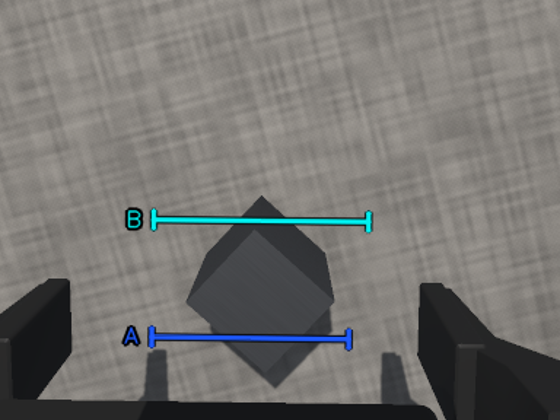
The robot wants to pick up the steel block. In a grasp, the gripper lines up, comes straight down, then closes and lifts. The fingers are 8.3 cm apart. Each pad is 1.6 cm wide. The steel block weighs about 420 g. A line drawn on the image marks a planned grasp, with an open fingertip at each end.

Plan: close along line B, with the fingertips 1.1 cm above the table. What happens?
It slips out as the fingers close.
